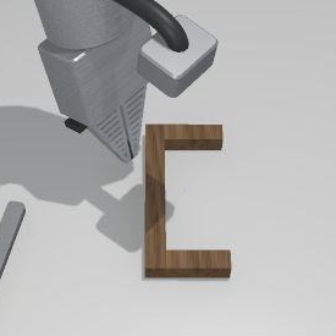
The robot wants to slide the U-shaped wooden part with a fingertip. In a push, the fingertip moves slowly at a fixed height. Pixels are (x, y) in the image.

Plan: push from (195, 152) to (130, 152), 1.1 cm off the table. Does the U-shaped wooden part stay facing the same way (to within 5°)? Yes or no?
No
